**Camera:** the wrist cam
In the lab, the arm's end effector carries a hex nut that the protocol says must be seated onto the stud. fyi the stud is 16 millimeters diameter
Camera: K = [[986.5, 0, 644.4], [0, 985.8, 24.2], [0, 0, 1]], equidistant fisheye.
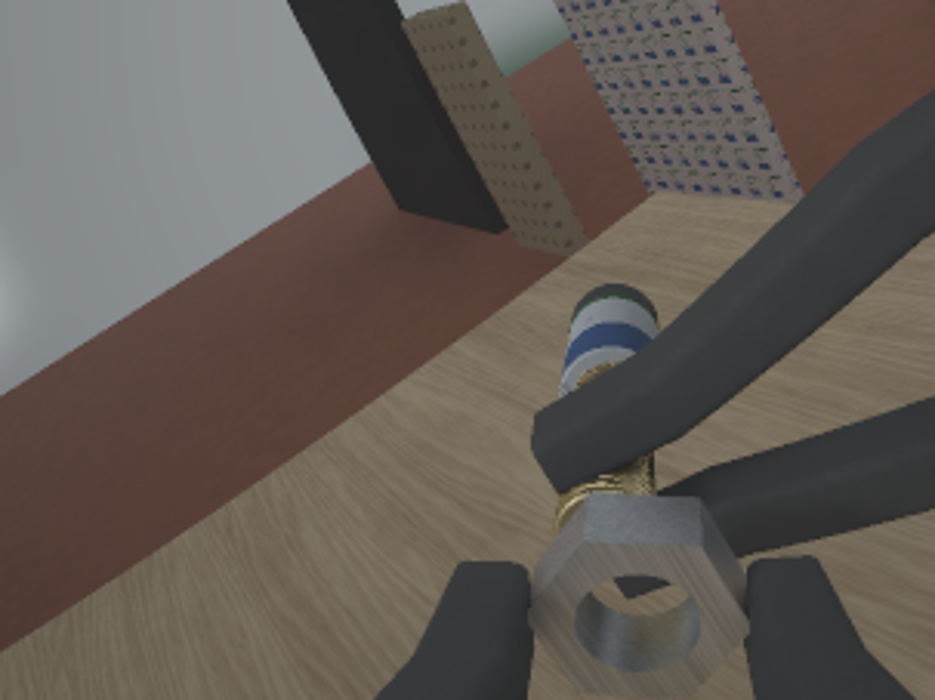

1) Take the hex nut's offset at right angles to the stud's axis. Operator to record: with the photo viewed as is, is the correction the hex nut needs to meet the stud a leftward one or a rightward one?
Leftward

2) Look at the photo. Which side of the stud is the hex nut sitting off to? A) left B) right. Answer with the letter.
B
